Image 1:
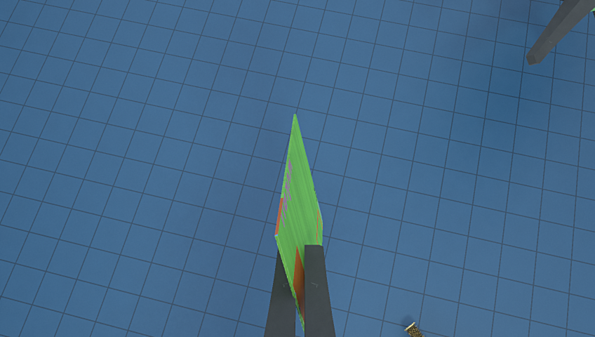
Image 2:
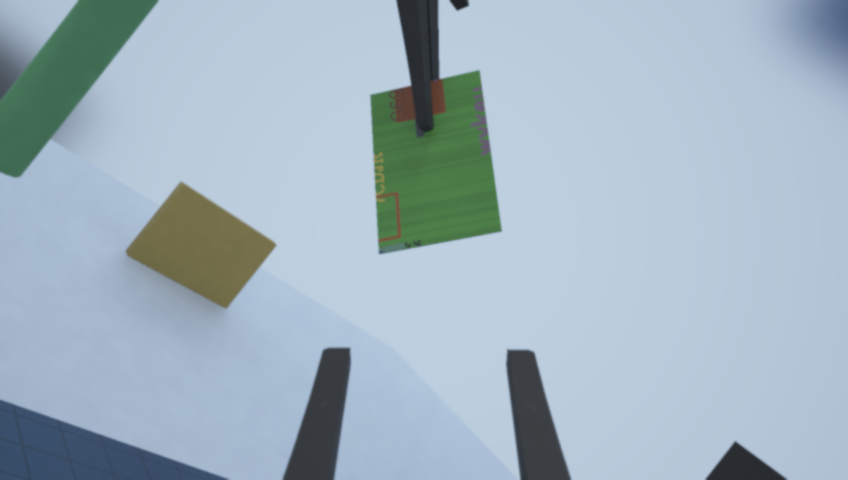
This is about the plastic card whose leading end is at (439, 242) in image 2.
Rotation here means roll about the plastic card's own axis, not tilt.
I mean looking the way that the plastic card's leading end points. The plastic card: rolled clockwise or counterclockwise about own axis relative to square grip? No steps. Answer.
counterclockwise

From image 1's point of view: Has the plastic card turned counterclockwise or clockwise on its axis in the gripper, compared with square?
counterclockwise
